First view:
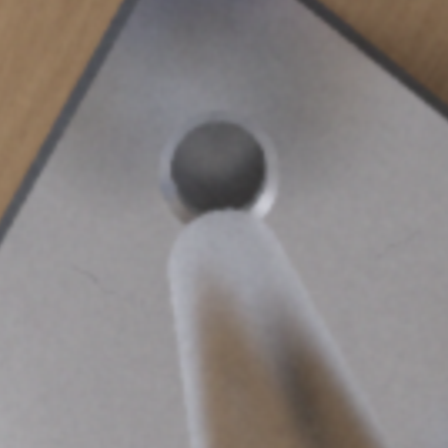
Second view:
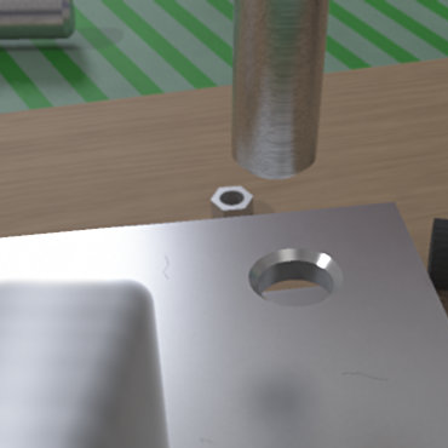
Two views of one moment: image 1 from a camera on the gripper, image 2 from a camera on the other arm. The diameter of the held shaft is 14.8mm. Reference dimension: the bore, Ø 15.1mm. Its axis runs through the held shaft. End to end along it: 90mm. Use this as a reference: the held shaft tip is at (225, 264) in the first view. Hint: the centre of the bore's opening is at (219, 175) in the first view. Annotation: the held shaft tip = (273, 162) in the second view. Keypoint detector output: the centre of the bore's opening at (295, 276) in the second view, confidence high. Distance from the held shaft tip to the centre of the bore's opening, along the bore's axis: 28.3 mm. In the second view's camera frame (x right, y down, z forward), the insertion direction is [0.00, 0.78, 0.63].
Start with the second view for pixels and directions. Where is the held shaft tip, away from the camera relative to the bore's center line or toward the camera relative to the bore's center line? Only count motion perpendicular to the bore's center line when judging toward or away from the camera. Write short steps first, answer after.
Tip at (273, 162), bore at (295, 276)
Gap along the axis ≈ 28.3 mm
Pushed straight in, it lands at (275, 288)
Its miss has a component of 12.0 px toward the camera
Scale that way ≈ 3.19 px/mm
Offset = 12.0 / 3.19 = 3.8 mm
Final answer: toward

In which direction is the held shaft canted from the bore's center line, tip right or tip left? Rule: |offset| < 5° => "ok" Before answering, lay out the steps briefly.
Tip at (273, 162)
20 mm back along its center line: (278, 56)
If it were straight, that would be at (271, 54)
The difference has a component of 6.9 px right
At about 6.22 px/mm, that's 6.9 / 6.22 = 1.1 mm
Its rear end leans asin(1.1 / 20) = 3° that way, so its tip points left
Final answer: ok

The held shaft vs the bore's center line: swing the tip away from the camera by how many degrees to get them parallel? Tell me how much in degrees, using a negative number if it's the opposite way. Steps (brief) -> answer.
Tip at (273, 162)
20 mm back along its center line: (278, 56)
If it were straight, that would be at (271, 54)
The difference has a component of 1.3 px toward the camera
At about 2.69 px/mm, that's 1.3 / 2.69 = 0.5 mm
Its rear end leans asin(0.5 / 20) = 1° that way, so its tip points away from the camera
Final answer: -1
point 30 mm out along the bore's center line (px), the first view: (225, 225)
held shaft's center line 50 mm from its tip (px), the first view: (277, 422)
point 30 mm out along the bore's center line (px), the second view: (296, 142)
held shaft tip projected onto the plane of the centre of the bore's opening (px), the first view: (219, 212)
